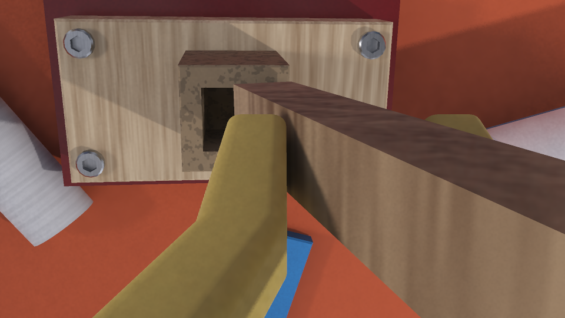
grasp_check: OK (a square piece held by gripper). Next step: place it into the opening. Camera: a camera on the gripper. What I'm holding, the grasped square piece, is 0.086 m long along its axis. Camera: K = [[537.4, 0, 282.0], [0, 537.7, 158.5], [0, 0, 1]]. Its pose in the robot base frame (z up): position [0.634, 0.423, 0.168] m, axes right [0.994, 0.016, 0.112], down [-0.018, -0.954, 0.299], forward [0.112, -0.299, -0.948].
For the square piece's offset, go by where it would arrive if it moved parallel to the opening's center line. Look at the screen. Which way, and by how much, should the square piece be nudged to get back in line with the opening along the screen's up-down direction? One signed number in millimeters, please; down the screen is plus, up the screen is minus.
+2.1 mm
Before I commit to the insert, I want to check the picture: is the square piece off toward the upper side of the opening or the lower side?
It's off toward the upper side in the picture.
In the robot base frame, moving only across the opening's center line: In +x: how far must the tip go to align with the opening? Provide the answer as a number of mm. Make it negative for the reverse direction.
-5.3
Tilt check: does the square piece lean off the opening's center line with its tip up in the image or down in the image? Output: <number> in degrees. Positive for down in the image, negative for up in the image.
+4
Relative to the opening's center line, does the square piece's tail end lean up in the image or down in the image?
up
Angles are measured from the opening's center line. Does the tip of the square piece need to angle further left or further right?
Further right
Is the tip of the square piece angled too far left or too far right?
Too far left
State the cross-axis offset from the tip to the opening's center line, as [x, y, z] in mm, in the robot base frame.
[-5.3, -2.2, 0.0]
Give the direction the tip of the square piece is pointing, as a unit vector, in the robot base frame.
[-0.18, -0.07, -0.98]
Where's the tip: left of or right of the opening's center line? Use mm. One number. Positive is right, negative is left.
+5.3
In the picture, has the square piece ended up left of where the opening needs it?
No
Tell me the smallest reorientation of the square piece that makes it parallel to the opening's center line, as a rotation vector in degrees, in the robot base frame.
[4, -10, 0]
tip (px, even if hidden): (262, 111)
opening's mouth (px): (234, 120)
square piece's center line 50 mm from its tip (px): (379, 176)
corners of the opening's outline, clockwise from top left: (201, 87), (267, 87), (267, 150), (203, 151)
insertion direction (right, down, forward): [-0.11, -0.30, 0.95]
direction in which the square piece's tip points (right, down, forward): [-0.29, -0.22, 0.93]
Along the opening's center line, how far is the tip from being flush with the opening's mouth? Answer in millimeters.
Hard to tell when looking along the axis: about 0 to 9 mm. A look from the side would help.
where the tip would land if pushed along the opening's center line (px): (261, 108)
